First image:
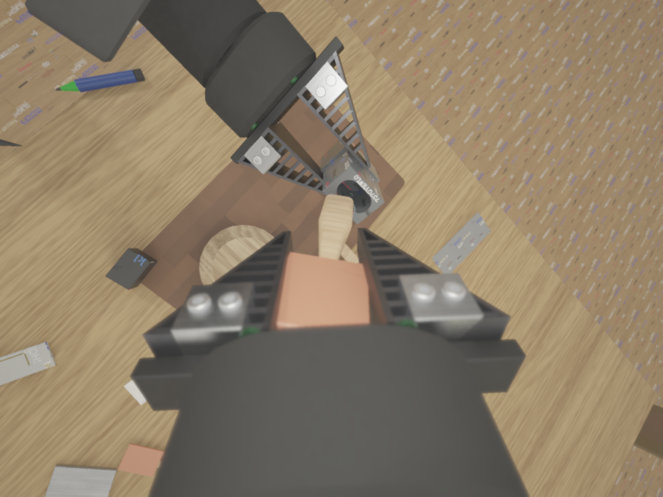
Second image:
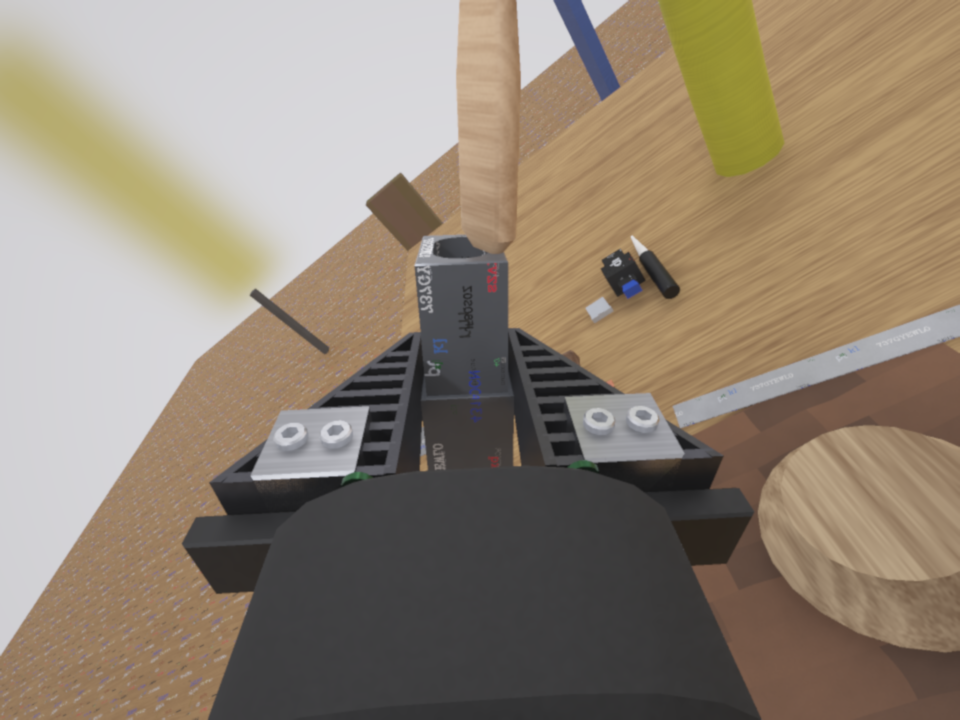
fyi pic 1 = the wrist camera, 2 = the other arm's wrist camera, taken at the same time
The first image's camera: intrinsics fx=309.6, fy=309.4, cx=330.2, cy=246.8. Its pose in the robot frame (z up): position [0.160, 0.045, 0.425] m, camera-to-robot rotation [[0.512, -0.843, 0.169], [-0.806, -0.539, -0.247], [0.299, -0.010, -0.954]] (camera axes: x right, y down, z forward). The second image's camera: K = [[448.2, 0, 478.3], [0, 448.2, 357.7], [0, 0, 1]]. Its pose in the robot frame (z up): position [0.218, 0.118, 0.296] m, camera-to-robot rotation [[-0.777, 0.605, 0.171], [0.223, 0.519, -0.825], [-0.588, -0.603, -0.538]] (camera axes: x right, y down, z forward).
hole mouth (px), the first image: [354, 197]
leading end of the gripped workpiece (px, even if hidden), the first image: [339, 199]
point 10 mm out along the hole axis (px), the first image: [355, 204]
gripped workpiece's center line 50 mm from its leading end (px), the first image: [333, 235]
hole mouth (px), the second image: [460, 246]
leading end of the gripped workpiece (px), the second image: [488, 247]
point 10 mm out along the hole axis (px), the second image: [459, 207]
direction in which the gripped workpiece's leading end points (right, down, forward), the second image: [0.02, 0.82, 0.57]
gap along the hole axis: 0.7 mm
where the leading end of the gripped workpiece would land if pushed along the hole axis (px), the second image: [488, 250]
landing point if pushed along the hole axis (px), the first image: [339, 198]
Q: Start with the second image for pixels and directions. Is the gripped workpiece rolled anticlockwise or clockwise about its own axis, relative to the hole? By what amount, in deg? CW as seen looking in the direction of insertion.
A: anticlockwise, 38.4°
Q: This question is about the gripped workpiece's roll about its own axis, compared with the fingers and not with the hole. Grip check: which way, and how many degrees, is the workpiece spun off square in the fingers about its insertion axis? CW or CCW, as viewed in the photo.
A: CW 9.8°
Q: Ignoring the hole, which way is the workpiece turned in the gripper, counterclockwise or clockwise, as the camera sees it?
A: It's turned clockwise in the gripper.
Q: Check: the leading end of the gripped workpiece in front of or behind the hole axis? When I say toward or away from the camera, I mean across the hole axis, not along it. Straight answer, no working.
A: in front
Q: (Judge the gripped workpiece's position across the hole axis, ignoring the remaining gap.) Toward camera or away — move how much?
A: 5.1 mm away from the camera.
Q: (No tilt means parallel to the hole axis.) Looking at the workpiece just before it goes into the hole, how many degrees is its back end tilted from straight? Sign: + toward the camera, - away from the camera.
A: +7.4°
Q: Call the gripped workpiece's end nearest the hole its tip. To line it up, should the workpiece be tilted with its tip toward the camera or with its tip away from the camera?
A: Tilt it 7.4° with its tip toward the camera.
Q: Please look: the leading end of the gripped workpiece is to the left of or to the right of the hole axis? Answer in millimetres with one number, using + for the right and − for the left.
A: 7.1
